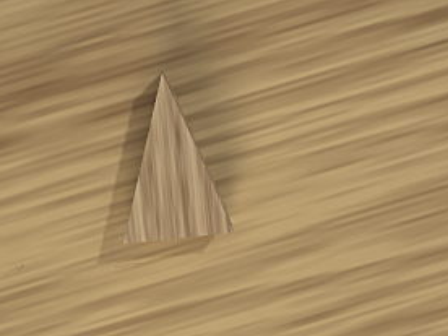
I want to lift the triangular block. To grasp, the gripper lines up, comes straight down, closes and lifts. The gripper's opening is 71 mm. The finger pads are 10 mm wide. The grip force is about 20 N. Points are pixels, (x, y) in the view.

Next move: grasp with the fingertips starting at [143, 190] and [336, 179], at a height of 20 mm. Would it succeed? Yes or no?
No
